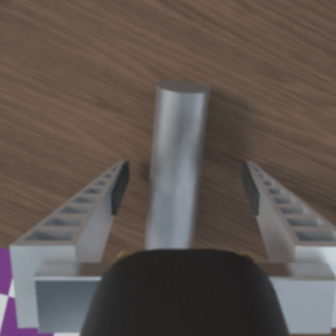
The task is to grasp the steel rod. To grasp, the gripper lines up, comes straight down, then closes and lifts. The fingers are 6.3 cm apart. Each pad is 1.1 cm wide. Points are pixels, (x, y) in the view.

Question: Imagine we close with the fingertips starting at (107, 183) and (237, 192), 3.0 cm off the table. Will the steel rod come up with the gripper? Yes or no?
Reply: No
